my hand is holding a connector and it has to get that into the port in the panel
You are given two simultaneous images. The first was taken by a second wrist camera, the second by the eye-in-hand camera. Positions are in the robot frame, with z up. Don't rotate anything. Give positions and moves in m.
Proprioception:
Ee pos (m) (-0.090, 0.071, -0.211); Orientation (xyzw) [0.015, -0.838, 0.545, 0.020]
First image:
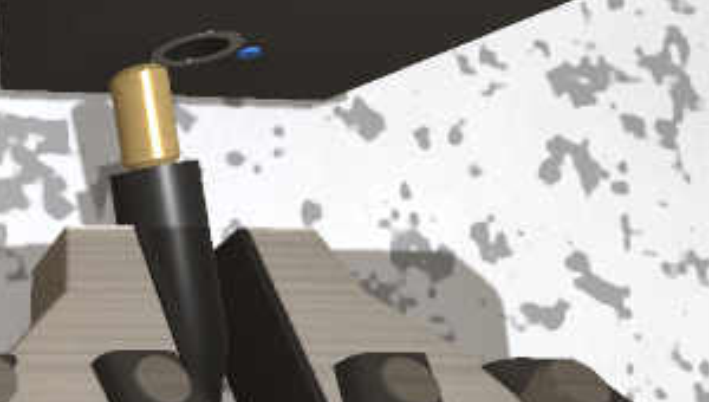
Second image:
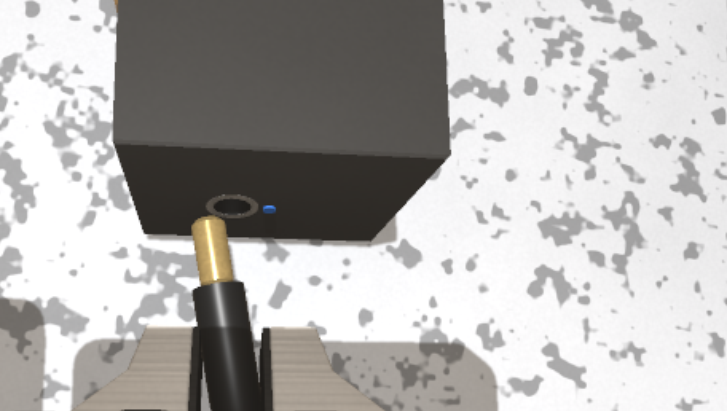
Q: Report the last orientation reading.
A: [0.015, -0.838, 0.545, 0.020]
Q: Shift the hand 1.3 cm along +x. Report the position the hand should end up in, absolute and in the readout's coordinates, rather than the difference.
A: (-0.077, 0.071, -0.211)
